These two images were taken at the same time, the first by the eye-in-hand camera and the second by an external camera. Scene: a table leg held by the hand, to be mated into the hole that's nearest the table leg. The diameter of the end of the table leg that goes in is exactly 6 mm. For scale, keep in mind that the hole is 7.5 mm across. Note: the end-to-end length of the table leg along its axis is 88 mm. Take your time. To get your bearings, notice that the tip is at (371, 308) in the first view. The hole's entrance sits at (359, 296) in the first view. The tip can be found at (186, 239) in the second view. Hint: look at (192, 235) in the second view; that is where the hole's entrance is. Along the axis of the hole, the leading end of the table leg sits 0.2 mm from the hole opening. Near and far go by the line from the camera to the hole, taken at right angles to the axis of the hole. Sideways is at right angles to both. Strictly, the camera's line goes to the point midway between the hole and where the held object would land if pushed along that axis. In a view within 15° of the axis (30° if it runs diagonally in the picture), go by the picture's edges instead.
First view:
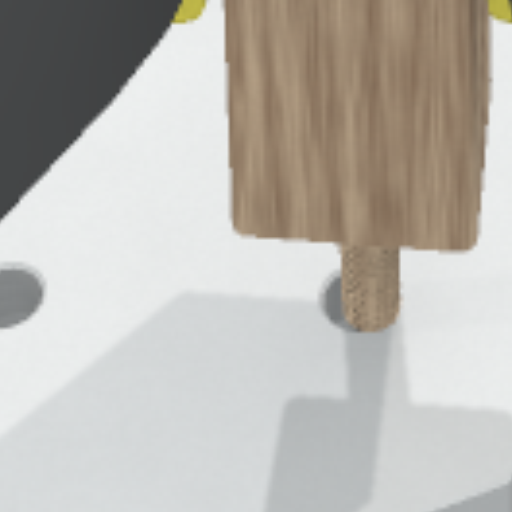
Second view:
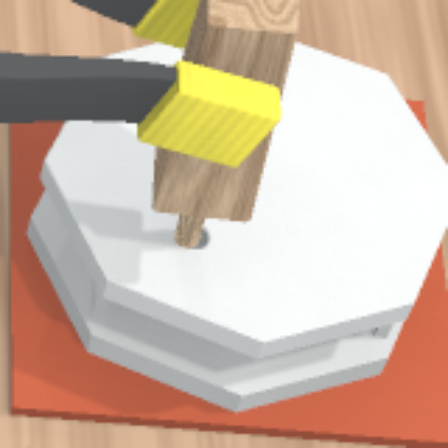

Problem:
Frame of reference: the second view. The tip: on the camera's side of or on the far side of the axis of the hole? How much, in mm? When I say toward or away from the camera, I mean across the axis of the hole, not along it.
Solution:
camera's side, 2 mm

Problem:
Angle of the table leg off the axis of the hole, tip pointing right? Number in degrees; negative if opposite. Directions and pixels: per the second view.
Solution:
1

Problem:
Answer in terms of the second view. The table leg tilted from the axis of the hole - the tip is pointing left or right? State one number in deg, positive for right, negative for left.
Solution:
1
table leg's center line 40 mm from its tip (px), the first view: (363, 23)
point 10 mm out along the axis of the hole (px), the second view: (201, 211)
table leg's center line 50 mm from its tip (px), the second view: (222, 108)
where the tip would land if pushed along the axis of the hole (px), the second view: (186, 239)
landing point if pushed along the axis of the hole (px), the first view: (371, 310)
